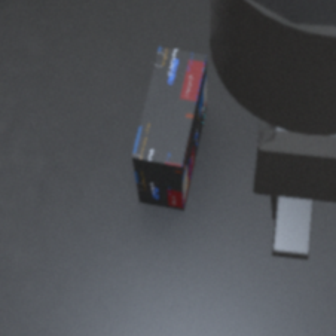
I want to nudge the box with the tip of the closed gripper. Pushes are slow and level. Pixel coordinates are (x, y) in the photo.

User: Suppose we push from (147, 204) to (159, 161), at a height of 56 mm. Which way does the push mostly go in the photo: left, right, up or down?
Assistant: up

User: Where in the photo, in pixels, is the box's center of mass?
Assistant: (172, 131)

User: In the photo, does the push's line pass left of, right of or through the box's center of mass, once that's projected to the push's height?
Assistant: Through it

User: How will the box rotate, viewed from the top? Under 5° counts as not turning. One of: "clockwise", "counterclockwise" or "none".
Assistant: none
